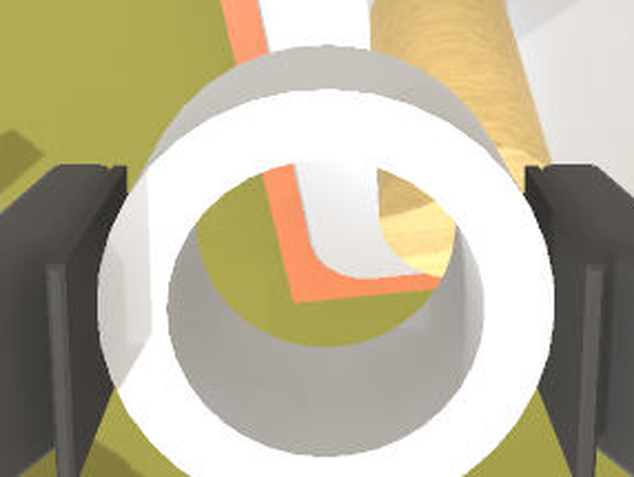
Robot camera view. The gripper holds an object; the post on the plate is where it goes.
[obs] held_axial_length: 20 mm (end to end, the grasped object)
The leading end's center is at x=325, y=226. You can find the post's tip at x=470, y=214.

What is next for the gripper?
Tilt the object's tail end 3 degrees left and 21 degrees away from the camera, pivoting on its leading end. Move the object 17.1 mm right and 7.8 mm away from the camera. Then push it straight on.
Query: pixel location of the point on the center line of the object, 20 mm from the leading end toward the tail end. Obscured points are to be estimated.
x=325, y=310
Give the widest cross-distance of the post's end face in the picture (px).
184 px
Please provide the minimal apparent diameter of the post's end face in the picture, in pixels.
136 px
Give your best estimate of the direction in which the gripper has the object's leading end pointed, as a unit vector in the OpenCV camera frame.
[0.00, -0.17, 0.99]
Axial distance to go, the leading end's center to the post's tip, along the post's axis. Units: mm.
8.8 mm
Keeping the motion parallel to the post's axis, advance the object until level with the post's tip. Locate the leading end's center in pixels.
x=326, y=175
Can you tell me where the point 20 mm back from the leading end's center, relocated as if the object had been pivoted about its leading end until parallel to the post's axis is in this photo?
x=323, y=374
